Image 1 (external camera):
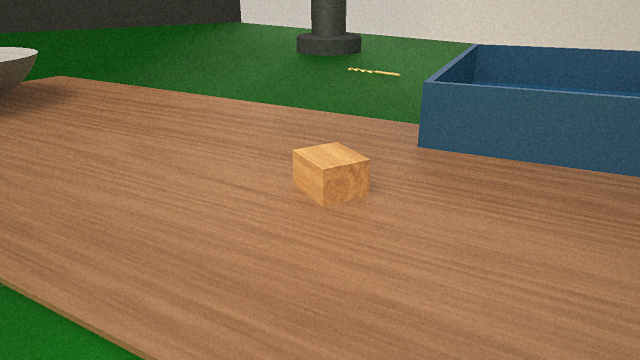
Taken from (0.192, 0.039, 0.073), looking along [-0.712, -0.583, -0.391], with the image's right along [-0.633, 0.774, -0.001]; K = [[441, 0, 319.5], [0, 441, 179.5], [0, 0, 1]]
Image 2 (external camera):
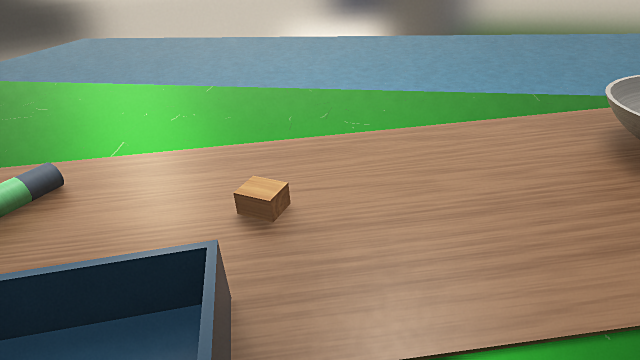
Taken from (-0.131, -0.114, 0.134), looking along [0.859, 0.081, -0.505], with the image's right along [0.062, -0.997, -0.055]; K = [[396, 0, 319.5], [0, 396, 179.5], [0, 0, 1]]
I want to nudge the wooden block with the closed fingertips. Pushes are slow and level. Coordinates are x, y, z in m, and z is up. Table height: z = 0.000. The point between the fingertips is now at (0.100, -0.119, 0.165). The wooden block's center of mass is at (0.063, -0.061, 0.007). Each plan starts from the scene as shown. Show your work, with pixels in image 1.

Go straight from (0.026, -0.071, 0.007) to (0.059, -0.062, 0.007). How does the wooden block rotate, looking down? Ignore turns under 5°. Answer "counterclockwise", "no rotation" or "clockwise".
Center of mass: (330, 172)
Path: (361, 144) to (334, 169)
The line of the push goes through the center of mass.
The fingertip meets that side 37° from head-on, so it slides along it, and the force ends up right of the center of mass.
That turns it counterclockwise.
Answer: counterclockwise

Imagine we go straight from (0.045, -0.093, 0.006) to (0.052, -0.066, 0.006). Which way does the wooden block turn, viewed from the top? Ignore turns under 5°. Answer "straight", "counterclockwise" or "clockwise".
Center of mass: (330, 172)
Path: (300, 147) to (336, 164)
Looking along the push, its line passes 0.010 m left of the center of mass.
Pushing on the left turns it clockwise.
Answer: clockwise
